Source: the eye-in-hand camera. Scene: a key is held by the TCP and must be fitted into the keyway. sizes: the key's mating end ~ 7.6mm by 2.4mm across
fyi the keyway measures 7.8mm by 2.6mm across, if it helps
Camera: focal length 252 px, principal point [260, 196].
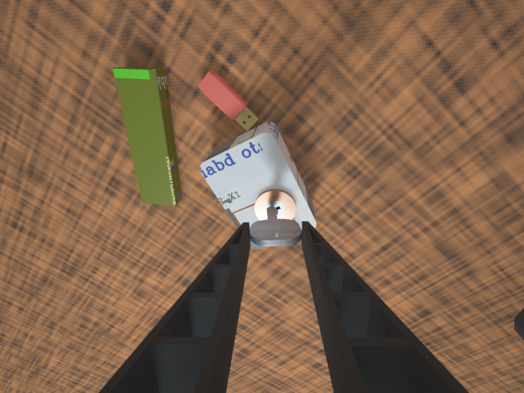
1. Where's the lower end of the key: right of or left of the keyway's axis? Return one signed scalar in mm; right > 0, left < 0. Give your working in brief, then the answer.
Tip at [271, 207], keyway at [275, 209]
Gap along the axis ≈ 0.5 mm
Pushed straight in, it lands at [271, 207]
Its miss has a component of 3.4 px left
Scale that way ≈ 1.45 px/mm
Offset = 3.4 / 1.45 = 2.3 mm
Answer: -2.3
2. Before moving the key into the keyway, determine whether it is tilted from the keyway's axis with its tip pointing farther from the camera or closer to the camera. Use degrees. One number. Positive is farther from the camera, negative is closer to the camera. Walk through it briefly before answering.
Tip at [271, 207]
50 mm back along its center line: [277, 242]
If it were straight, that would be at [266, 257]
The difference has a component of 14.9 px closer to the camera
At about 1.54 px/mm, that's 14.9 / 1.54 = 9.7 mm
Its tail end leans asin(9.7 / 50) = 11° that way, so its tip points farther from the camera
Answer: +11
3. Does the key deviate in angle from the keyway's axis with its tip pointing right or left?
left
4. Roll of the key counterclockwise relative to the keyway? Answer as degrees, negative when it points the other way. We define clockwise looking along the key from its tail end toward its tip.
-24
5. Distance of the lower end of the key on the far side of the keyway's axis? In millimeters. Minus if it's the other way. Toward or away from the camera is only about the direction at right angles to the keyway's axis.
-1.2
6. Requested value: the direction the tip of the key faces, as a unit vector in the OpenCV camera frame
[-0.01, -0.30, 0.95]
